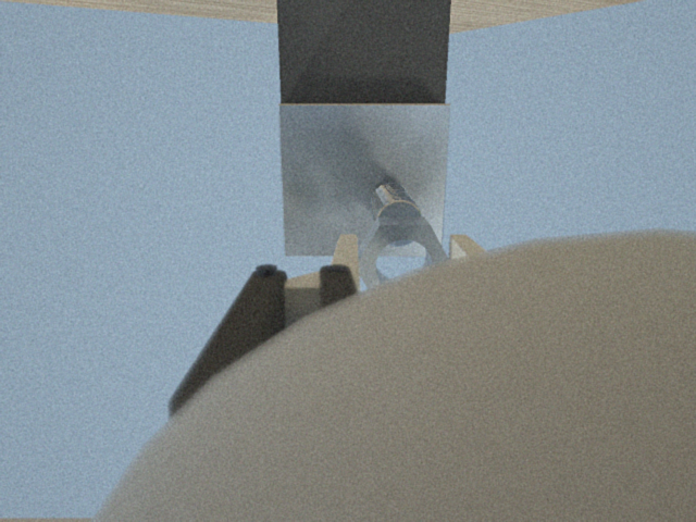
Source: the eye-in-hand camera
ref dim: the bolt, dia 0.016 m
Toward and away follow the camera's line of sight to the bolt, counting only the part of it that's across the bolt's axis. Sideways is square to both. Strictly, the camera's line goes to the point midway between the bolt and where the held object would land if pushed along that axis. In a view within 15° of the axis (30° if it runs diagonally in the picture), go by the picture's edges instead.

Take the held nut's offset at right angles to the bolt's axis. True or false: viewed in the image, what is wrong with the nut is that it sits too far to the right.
False
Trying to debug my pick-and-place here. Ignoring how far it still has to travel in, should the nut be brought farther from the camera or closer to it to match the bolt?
Closer
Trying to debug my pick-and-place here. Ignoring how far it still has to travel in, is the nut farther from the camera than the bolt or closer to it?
Farther
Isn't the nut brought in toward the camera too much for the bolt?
No
